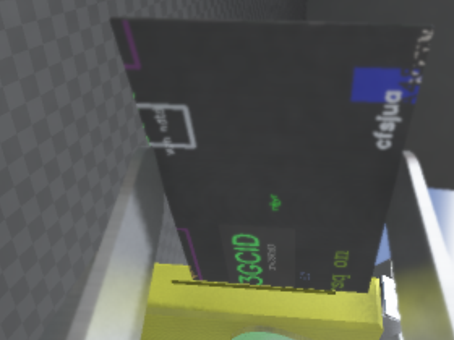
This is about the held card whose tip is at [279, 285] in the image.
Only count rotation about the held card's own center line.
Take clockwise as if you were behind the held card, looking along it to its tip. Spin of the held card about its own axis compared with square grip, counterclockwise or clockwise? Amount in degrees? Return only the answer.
clockwise, 5°
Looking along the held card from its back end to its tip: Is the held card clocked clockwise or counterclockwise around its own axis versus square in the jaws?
clockwise
